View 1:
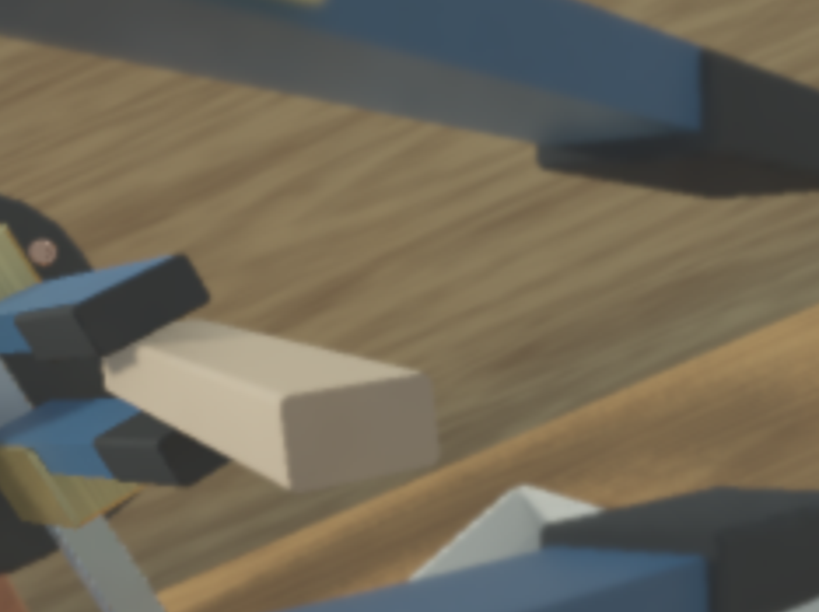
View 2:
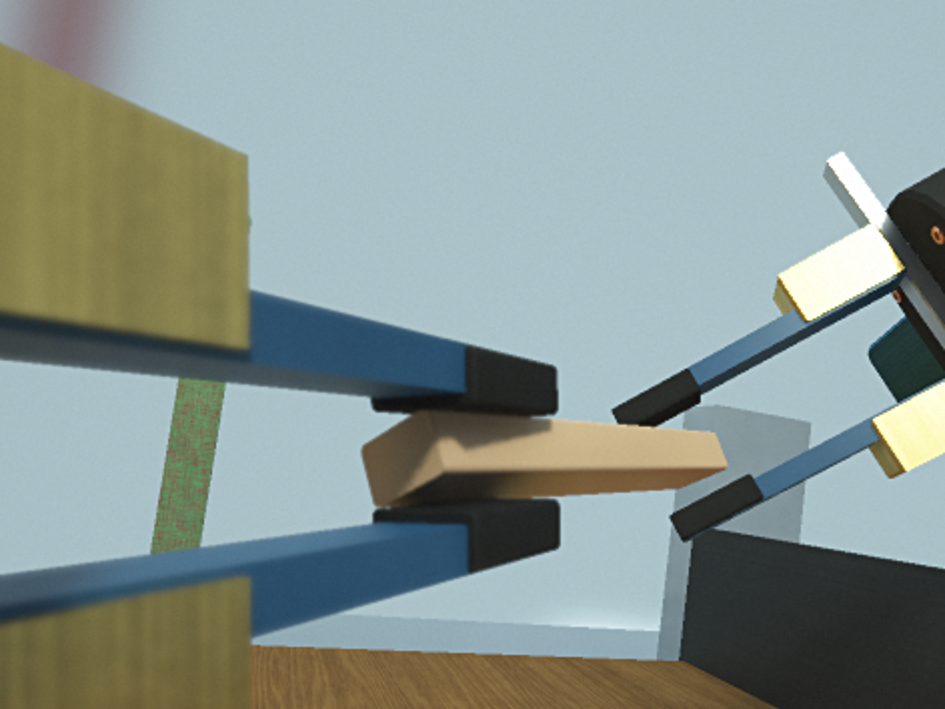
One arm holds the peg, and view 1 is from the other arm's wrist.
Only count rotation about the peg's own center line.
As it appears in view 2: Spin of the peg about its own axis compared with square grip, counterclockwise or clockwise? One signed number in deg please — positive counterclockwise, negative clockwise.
21

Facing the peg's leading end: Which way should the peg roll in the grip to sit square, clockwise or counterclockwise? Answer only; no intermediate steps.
counterclockwise
